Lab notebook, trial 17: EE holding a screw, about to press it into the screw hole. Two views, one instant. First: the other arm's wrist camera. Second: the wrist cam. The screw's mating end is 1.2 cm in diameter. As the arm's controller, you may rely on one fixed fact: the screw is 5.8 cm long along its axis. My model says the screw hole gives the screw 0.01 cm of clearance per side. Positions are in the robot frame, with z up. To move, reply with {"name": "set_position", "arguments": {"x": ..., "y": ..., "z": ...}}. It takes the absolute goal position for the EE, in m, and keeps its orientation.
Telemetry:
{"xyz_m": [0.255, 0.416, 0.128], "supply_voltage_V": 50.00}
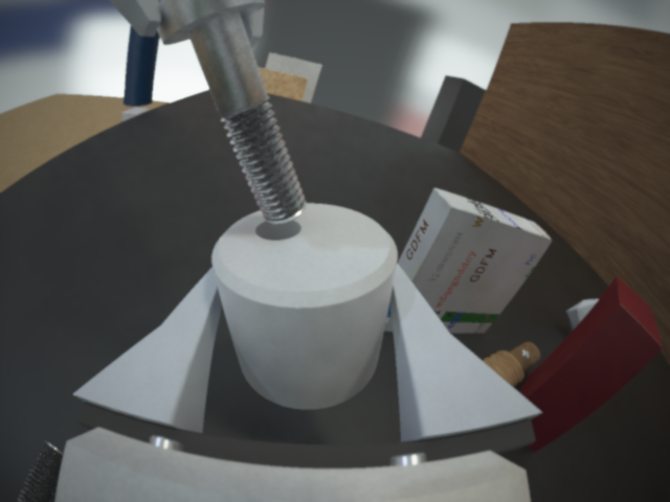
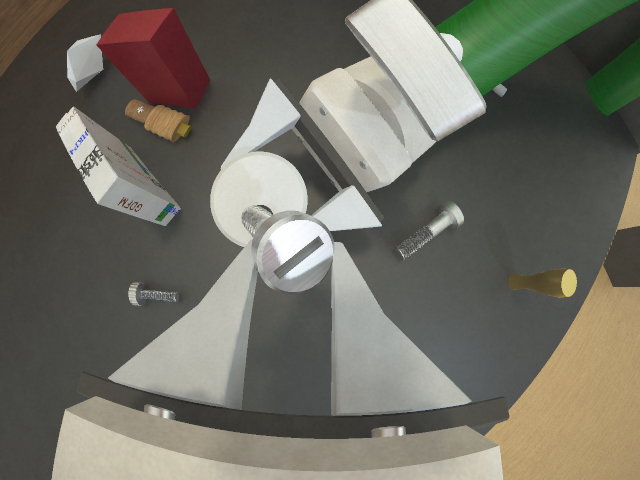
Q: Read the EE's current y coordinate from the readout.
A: 0.416
